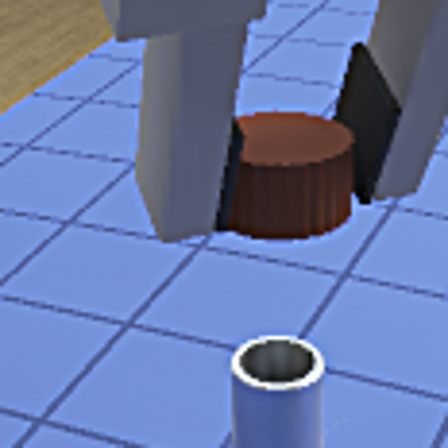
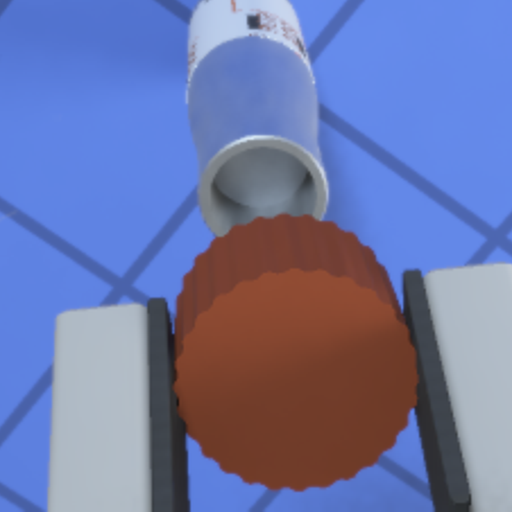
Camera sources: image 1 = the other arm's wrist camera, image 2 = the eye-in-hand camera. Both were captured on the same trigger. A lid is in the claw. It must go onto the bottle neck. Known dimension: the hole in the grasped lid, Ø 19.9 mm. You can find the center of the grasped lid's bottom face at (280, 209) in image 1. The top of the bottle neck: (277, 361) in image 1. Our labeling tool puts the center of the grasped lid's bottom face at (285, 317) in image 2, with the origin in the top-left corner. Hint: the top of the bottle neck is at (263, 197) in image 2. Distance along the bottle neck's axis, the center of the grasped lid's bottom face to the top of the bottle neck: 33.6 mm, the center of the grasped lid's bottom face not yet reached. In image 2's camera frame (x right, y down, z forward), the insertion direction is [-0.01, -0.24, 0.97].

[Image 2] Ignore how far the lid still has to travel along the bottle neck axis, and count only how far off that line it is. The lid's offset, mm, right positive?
1.0 mm
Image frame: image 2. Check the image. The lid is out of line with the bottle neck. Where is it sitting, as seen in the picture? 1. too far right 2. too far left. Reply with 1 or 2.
1
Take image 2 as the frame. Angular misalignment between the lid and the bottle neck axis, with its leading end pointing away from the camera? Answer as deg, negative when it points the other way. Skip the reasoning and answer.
+2
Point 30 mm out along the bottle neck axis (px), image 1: (275, 227)
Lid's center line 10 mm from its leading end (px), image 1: (280, 159)
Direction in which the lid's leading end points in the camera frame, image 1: [0.06, 0.78, 0.62]
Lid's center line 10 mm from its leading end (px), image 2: (293, 361)
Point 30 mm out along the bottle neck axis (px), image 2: (275, 302)
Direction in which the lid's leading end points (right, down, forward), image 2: [-0.02, -0.21, 0.98]
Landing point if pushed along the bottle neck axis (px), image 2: (270, 196)
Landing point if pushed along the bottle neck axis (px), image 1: (282, 360)
